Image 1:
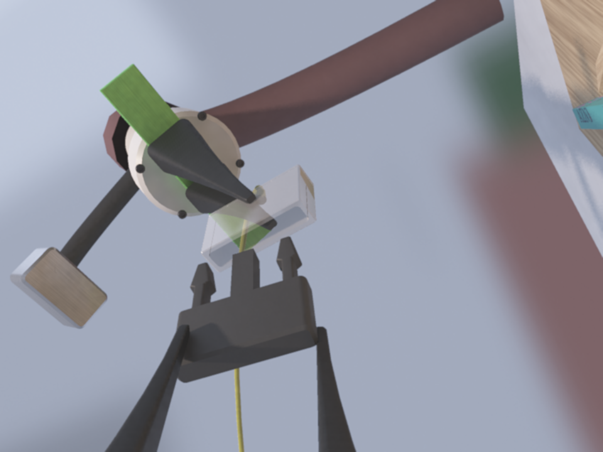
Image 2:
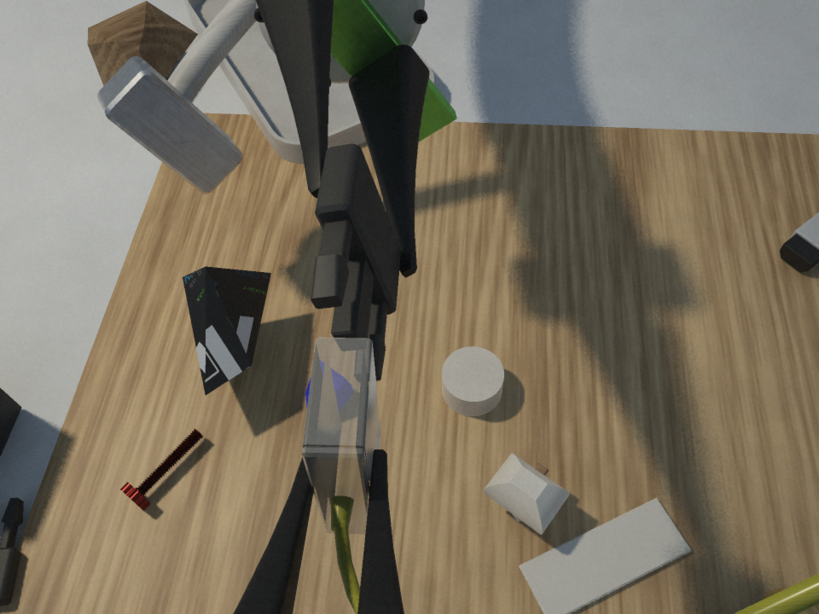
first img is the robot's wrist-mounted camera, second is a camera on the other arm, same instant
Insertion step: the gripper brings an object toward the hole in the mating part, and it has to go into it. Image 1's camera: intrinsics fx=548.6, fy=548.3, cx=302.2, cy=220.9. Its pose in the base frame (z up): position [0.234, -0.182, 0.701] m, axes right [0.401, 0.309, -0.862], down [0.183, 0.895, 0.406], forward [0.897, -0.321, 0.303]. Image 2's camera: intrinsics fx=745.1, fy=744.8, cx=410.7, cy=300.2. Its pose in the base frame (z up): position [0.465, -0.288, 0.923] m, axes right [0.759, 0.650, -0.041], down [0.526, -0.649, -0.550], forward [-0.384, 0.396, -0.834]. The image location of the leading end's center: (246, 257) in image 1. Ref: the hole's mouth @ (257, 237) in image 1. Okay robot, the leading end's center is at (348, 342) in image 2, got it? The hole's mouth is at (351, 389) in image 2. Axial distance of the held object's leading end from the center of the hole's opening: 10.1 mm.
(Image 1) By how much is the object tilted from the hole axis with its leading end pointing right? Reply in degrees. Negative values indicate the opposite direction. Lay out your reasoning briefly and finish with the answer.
Leading end at (246, 257)
30 mm back along its center line: (244, 320)
If it were straight, that would be at (239, 320)
The difference has a component of 4.8 px right
At about 3.43 px/mm, that's 4.8 / 3.43 = 1.4 mm
Its back end leans asin(1.4 / 30) = 3° that way, so its leading end points left
Answer: -3

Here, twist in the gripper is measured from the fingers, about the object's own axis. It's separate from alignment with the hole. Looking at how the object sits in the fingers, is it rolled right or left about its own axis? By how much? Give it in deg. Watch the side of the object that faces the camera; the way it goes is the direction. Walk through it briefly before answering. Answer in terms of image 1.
Across its leading end, its midline runs from (200, 271) to (293, 242)
Square in the fingers, that would run from (196, 258) to (295, 255)
So it's rolled about 19° left
Answer: Left, 19°

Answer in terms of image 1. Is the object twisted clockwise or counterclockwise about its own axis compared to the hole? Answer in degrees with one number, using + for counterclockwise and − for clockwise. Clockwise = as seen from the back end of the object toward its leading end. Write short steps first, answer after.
Across its leading end, its midline runs from (200, 271) to (293, 242)
Matched to the hole, that would run from (206, 279) to (287, 233)
So it's rolled about 14° clockwise
Answer: -14

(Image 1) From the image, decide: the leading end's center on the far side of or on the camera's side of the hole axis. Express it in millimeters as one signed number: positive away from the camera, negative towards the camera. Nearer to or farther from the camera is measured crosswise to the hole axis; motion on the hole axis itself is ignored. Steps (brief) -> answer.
Image 1: leading end at (246, 257), hole at (257, 237)
Image 2: leading end at (348, 342), hole at (351, 389)
Let g be the gap along the axis, d the offset away from image 1's camera, and s the offset to the right in image 1
s ≈ -3.3 mm
In image 1 it looks 6.8 mm out along the axis: 0.59 g + 0.81 d + 0.01 s = 6.8
In image 2 it looks 10.3 mm out along the axis: 0.88 g + 0.34 d - 0.33 s = 10.3
Solving: g = 10.0 mm, d = 1.1 mm
Answer: 1.1

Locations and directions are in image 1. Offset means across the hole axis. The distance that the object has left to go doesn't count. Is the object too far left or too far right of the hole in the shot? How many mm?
Left, 3.3 mm
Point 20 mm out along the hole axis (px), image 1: (254, 274)
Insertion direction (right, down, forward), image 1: [-0.02, -0.56, 0.83]
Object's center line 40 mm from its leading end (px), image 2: (364, 214)
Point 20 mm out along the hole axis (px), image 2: (357, 314)
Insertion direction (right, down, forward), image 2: [-0.03, 0.81, -0.58]
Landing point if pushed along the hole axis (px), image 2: (344, 381)
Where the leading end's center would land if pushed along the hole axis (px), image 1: (248, 239)

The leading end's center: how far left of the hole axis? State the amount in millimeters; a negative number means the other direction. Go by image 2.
1.6

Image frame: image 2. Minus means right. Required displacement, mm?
-1.6 mm

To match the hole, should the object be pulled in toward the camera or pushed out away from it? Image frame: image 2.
Pushed out

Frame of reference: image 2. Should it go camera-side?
No.
